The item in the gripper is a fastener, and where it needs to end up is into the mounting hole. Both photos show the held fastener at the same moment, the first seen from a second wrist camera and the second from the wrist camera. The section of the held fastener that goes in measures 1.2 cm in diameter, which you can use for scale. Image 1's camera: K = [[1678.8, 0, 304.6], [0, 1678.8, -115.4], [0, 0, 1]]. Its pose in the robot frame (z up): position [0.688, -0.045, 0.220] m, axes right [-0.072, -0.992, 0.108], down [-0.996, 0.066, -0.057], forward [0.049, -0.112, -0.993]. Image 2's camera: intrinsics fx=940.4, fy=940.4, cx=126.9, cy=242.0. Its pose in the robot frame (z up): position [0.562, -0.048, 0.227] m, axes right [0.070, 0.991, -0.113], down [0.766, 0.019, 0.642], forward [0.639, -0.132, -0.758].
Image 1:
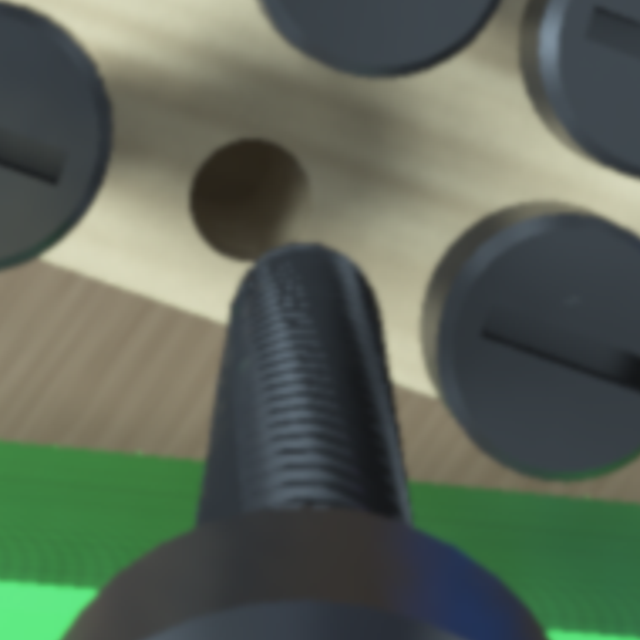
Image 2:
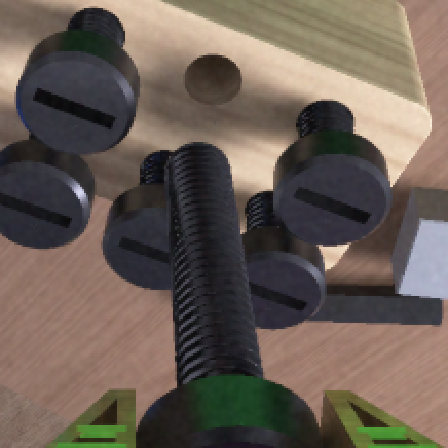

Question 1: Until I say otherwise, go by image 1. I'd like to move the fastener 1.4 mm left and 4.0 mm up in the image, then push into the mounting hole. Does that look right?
No. Swing the fastener's back end 6° right and 5° up in the image, pivoting on its tip. Then make that move, and slide it straight in.

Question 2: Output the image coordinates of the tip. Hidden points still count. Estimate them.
(305, 315)

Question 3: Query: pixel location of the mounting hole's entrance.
(250, 200)

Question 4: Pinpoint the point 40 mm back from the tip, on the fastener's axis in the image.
(305, 525)

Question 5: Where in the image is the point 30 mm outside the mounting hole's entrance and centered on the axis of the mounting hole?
(278, 247)

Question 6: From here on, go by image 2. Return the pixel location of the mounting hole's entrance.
(212, 80)

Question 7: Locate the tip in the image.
(197, 168)

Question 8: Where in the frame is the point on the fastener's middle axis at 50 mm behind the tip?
(217, 356)

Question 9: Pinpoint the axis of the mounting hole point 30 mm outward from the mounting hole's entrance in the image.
(205, 161)

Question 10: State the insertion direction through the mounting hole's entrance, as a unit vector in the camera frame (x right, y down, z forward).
[0.11, -0.64, 0.76]

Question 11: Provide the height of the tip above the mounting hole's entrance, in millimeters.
38.2 mm

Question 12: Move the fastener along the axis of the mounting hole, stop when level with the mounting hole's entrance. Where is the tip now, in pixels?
(207, 63)

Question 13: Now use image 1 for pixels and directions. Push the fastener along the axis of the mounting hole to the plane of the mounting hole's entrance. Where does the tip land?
(264, 240)
